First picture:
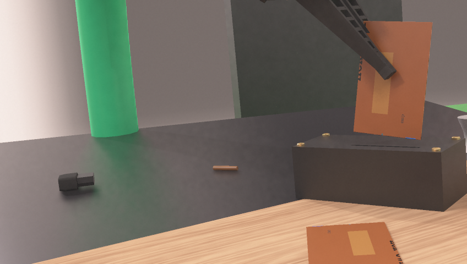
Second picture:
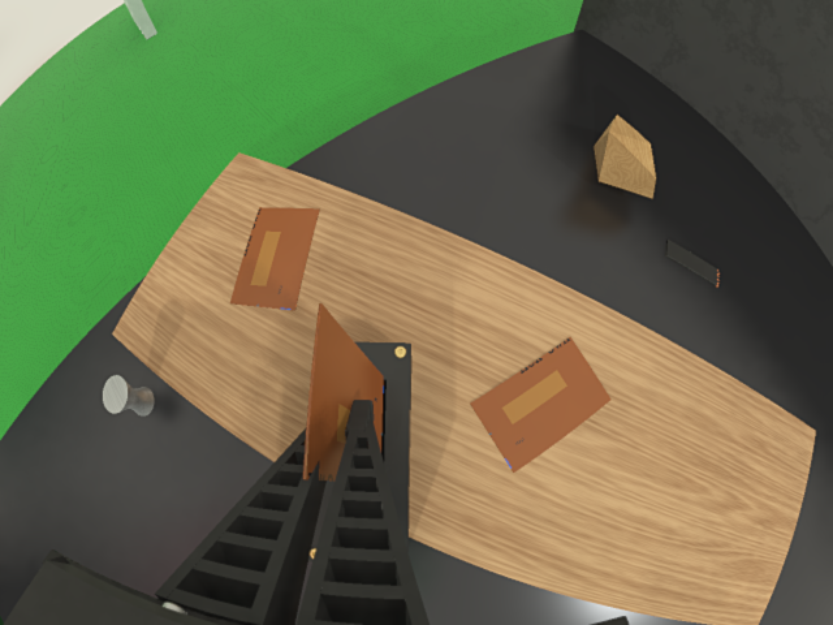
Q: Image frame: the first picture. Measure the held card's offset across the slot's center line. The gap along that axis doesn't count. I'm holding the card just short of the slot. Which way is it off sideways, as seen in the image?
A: Right.

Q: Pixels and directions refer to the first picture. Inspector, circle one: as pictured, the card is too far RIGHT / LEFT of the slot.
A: Right

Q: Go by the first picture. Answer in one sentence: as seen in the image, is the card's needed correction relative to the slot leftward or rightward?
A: Its needed correction is leftward.

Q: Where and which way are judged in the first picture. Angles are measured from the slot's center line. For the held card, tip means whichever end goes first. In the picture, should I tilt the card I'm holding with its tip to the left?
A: No

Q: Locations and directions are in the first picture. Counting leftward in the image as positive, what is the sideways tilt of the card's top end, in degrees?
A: -9°

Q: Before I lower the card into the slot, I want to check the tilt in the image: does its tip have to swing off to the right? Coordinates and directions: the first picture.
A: Yes

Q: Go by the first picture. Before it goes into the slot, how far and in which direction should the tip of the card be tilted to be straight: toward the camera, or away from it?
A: 6° away from the camera
